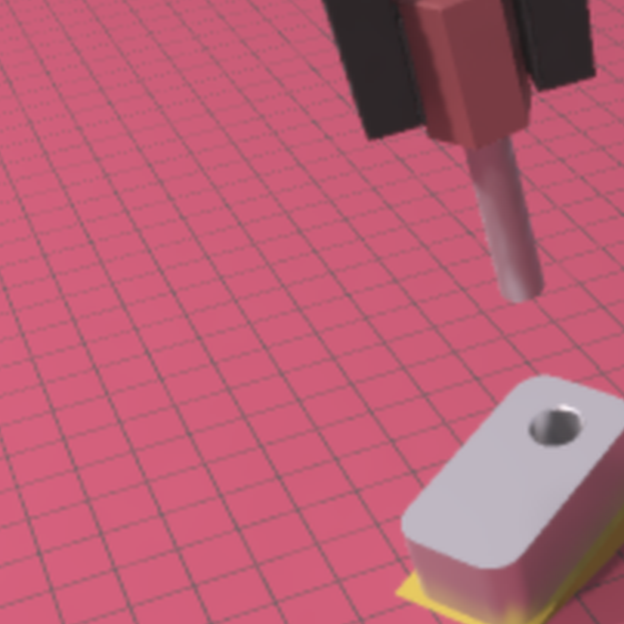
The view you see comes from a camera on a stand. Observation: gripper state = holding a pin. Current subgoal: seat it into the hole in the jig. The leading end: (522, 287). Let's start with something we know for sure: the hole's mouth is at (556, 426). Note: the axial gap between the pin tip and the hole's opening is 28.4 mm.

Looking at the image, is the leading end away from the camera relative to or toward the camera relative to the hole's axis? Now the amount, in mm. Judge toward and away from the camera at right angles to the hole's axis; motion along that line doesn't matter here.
away, 3 mm
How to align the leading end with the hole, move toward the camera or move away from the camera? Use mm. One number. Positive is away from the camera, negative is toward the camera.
-3
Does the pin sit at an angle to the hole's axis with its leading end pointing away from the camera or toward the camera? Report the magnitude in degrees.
away, 1 degree
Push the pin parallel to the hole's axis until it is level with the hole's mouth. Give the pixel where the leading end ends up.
(550, 414)
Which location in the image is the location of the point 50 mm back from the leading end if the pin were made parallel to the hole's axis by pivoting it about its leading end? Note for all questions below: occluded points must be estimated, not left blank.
(462, 17)
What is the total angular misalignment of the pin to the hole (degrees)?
1 degree
